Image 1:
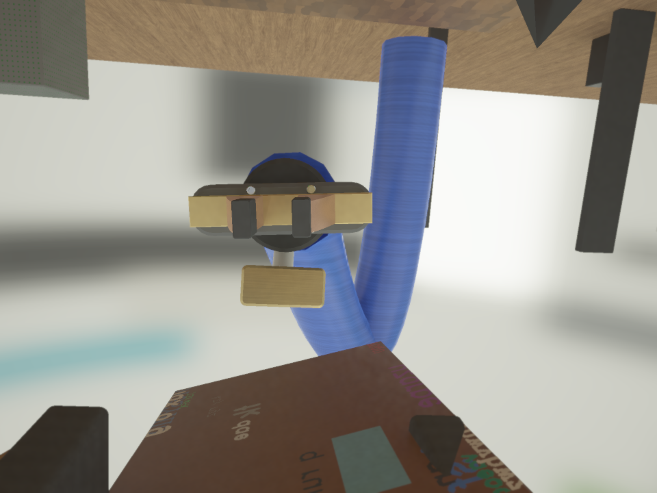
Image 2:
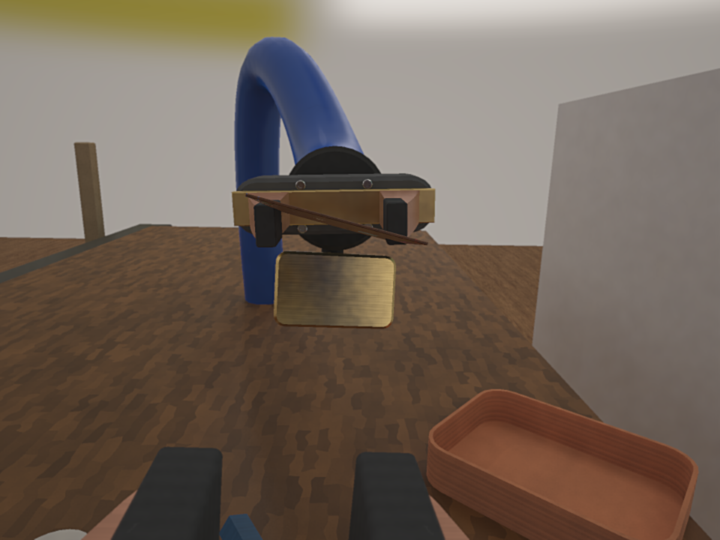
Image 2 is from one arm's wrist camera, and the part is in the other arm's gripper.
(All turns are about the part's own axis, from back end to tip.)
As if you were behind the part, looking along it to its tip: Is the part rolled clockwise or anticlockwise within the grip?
Anticlockwise
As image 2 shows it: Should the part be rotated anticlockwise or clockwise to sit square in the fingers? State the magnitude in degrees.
Anticlockwise, 16 degrees
